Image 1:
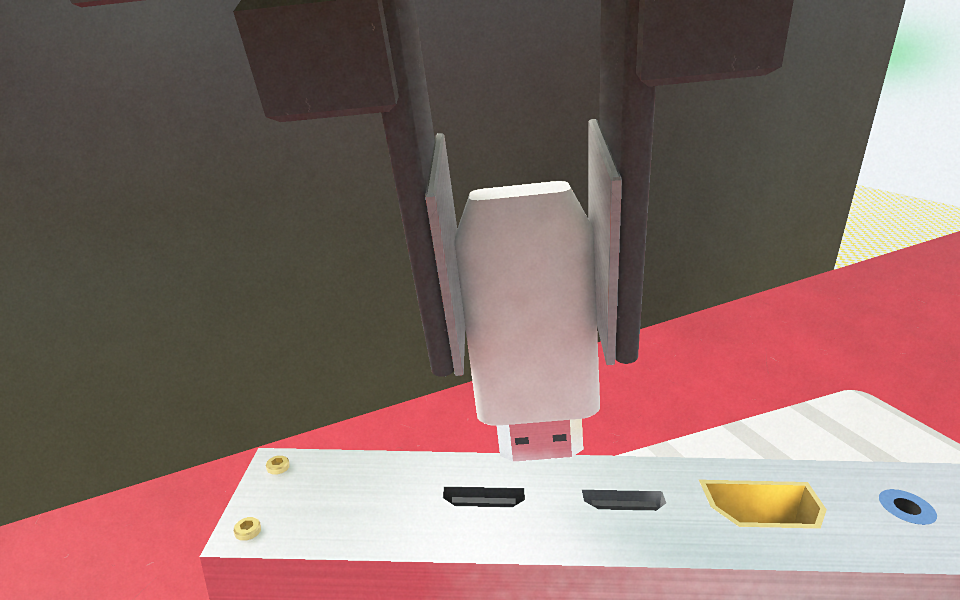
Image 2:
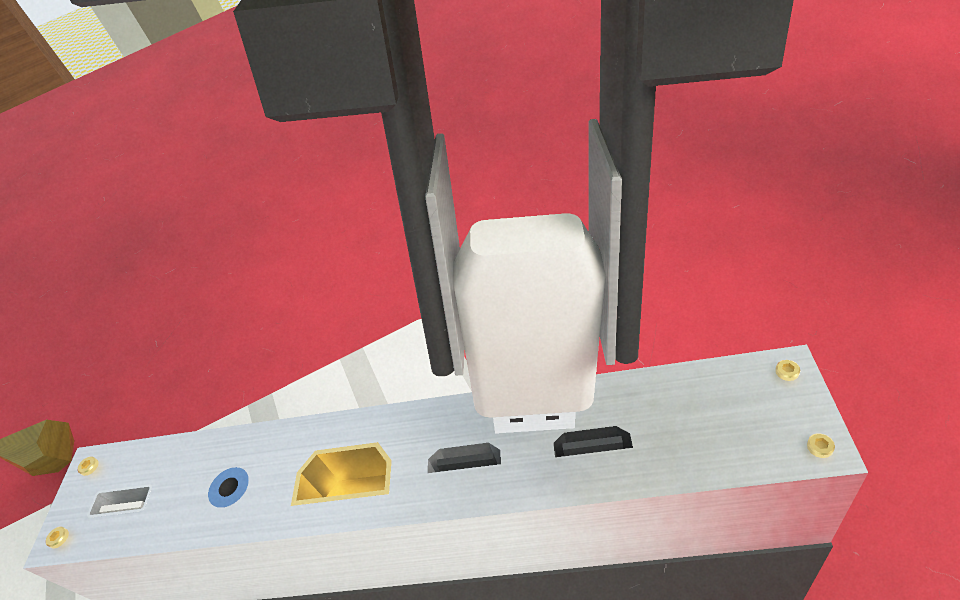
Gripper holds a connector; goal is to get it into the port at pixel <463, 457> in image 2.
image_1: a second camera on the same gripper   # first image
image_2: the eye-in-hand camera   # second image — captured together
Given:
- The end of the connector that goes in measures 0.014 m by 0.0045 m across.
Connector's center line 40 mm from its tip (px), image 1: (522, 225)
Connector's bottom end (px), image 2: (533, 420)
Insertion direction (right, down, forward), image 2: [0.21, 0.65, 0.73]

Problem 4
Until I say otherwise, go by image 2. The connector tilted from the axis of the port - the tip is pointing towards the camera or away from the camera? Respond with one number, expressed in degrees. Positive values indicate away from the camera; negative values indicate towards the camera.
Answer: 3

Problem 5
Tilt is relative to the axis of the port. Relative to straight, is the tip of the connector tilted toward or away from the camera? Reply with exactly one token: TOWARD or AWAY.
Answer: AWAY
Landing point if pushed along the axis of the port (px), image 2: (541, 447)

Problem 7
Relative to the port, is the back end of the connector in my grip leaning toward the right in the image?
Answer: Yes

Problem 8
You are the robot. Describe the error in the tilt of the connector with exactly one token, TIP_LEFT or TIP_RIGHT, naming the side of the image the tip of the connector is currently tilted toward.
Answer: TIP_LEFT
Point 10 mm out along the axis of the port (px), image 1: (631, 453)

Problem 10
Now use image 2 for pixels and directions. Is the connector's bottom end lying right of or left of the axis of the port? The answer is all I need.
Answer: Right

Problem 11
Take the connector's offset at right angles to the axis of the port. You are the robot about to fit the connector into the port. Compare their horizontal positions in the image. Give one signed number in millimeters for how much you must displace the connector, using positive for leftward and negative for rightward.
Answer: +14.5 mm
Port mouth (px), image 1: (624, 500)
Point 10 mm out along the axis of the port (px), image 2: (451, 431)
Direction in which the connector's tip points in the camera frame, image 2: [0.08, 0.66, 0.75]
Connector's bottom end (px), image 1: (541, 452)
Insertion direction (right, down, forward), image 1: [-0.02, 0.91, 0.41]
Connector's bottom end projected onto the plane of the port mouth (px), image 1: (538, 498)
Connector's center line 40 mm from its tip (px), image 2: (527, 262)
